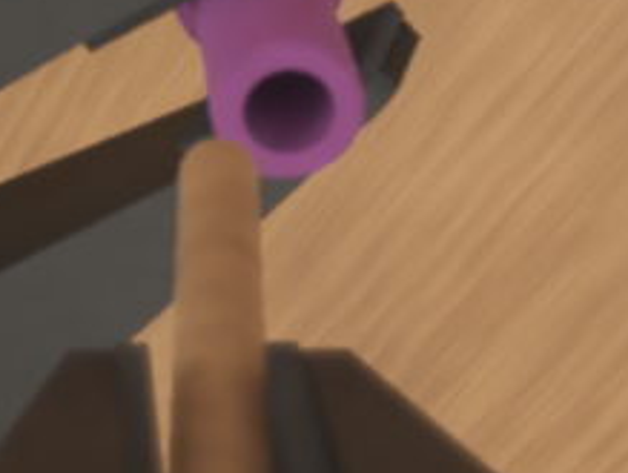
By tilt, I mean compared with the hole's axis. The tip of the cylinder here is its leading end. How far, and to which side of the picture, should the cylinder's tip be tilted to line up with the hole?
4° to the left
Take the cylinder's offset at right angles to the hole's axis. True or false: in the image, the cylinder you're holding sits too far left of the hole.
True
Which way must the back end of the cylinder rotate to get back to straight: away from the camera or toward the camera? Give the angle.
Away from the camera, 4°
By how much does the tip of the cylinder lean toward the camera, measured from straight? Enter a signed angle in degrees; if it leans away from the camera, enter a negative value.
-4°
